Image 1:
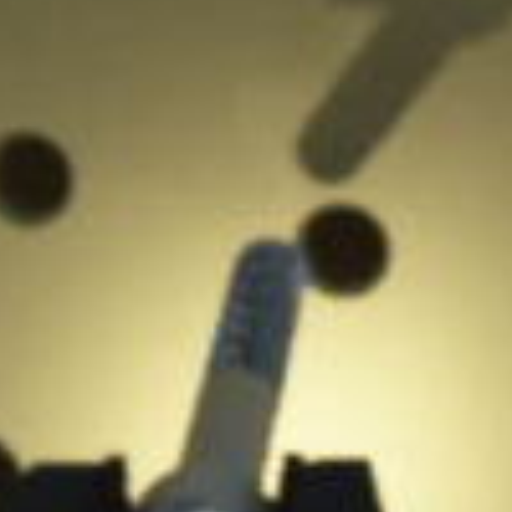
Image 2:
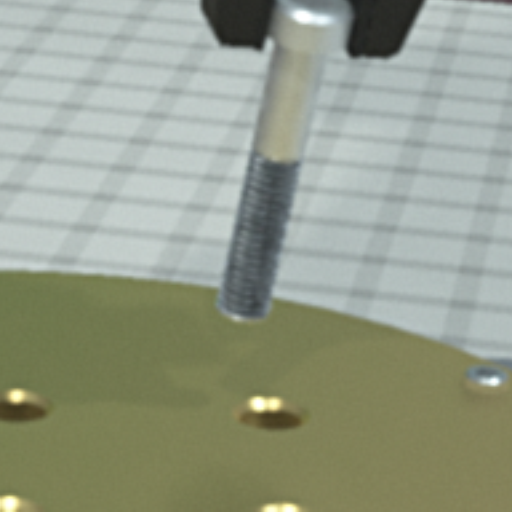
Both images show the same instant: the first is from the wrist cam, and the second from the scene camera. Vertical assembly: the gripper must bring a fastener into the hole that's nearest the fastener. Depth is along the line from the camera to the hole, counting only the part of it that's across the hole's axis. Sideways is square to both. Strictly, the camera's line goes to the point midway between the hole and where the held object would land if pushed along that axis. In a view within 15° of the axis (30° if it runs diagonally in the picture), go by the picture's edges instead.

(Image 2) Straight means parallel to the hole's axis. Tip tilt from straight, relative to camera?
7° away from the camera.
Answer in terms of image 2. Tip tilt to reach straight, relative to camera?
7° toward the camera.
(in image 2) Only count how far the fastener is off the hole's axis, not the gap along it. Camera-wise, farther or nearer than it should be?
Farther
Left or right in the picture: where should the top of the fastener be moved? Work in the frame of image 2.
Left
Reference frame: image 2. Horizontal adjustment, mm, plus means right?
5.4 mm
